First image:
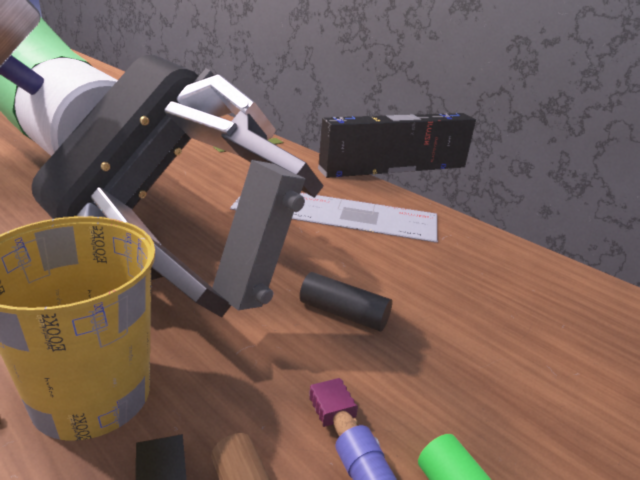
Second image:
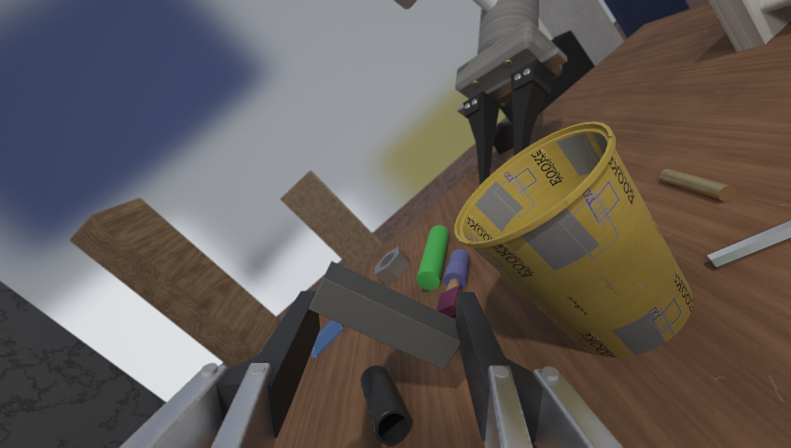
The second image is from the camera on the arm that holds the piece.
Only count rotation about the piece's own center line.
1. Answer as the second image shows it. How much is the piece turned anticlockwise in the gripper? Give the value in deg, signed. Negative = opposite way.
-28.0
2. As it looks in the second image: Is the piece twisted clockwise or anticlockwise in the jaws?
Clockwise
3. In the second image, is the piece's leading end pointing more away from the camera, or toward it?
Away
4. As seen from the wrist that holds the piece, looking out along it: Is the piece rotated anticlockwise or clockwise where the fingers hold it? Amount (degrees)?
Clockwise, 28.0°
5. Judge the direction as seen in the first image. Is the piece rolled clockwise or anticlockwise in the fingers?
Anticlockwise
